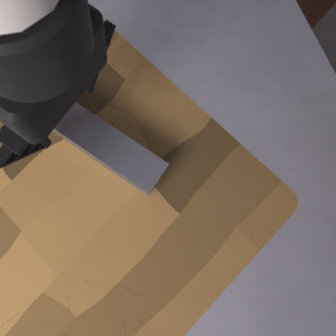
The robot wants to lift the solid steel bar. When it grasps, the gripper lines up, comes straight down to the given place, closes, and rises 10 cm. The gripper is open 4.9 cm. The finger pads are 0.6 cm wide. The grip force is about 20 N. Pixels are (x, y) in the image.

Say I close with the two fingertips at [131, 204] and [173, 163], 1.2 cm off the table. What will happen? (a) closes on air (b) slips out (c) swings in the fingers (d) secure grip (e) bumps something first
c
